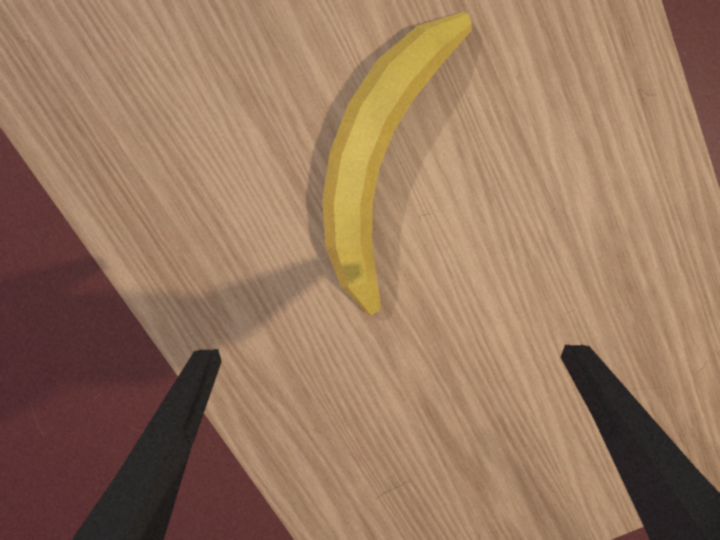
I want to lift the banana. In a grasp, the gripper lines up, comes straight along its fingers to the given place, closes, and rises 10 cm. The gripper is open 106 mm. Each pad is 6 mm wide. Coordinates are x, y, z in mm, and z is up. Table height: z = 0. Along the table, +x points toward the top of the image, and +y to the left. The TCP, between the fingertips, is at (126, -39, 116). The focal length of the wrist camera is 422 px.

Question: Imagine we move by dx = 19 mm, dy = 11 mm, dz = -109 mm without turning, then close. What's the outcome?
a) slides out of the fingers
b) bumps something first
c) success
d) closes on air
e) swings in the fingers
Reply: c

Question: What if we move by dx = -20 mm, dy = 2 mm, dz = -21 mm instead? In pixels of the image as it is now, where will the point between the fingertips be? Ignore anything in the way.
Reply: (379, 377)

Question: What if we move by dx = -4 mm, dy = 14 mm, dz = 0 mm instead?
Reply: (346, 365)

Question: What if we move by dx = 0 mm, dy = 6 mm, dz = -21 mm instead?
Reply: (370, 326)

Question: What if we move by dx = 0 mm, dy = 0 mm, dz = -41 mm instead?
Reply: (383, 307)

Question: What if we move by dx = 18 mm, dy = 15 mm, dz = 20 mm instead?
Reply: (341, 323)

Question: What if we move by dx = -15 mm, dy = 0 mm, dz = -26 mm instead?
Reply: (385, 359)

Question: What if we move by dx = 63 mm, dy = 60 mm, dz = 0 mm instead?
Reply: (176, 140)

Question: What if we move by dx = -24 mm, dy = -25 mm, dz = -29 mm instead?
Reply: (449, 375)
